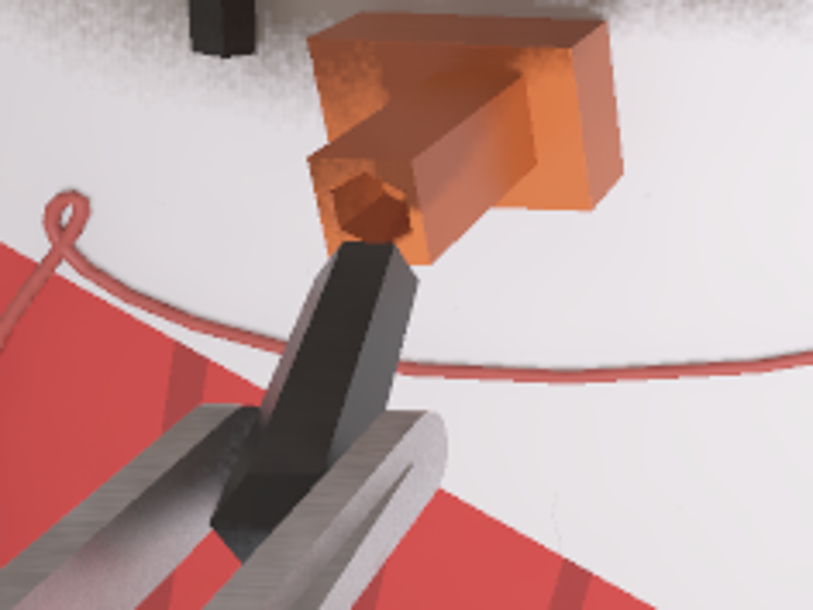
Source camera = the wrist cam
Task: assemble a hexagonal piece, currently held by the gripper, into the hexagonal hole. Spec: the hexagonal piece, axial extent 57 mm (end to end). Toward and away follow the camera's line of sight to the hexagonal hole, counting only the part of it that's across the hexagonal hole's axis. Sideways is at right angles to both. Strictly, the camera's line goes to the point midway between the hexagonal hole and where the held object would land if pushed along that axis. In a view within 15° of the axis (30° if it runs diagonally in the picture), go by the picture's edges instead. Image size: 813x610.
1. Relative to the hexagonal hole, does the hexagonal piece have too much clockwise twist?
No.
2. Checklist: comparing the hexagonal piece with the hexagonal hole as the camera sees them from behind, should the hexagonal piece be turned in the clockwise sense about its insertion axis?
Yes
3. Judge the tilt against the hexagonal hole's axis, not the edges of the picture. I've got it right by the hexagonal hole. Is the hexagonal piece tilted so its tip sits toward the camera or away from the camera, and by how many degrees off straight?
Tip away from the camera, 16°
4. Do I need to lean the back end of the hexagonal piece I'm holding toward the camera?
No.
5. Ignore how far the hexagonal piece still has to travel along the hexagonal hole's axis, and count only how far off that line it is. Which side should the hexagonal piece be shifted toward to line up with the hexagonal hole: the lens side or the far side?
the far side
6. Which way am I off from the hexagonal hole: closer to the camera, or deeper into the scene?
Closer to the camera.
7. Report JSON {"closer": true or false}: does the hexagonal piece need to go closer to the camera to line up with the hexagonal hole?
{"closer": false}
